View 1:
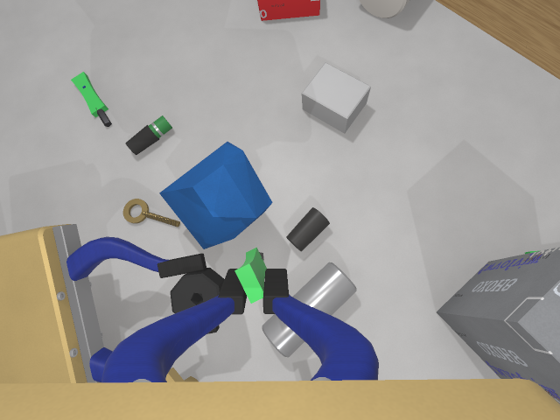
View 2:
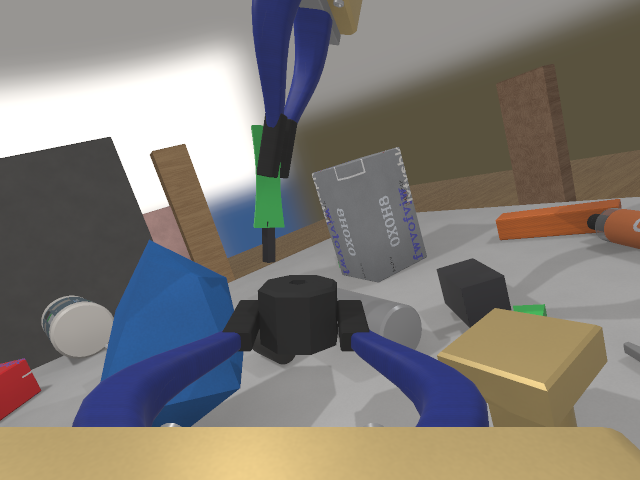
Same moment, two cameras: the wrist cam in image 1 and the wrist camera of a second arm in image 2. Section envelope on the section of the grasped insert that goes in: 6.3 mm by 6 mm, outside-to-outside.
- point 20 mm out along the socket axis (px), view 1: (187, 309)
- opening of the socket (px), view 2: (298, 282)
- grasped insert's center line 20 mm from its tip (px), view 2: (268, 219)
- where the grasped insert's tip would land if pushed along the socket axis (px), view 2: (269, 262)
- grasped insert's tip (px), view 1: (258, 256)
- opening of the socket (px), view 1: (197, 298)

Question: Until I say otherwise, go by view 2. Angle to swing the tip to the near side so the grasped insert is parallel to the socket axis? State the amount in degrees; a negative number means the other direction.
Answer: 1
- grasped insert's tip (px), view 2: (269, 261)

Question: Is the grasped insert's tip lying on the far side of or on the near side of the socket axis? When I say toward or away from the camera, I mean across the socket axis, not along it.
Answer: far side

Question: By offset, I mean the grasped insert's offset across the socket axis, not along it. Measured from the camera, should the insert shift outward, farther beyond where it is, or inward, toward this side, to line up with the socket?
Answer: Inward
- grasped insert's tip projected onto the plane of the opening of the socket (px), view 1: (259, 256)
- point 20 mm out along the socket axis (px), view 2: (296, 228)

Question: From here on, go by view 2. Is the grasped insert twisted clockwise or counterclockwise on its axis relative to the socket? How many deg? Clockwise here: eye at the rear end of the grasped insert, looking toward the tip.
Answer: clockwise, 3 degrees

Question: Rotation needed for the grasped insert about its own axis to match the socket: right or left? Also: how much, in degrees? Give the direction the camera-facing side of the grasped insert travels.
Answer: right, 3 degrees
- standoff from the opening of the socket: 0.2 mm

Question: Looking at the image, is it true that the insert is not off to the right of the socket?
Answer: Yes

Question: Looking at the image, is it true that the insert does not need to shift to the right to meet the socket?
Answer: No

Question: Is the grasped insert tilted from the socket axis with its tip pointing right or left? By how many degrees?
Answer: left, 2 degrees

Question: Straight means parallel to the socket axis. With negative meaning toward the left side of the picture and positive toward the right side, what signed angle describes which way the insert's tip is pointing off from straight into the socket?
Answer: -2°
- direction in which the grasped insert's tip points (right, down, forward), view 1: [-0.02, -0.02, 1.00]
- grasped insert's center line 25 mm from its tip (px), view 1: (256, 265)
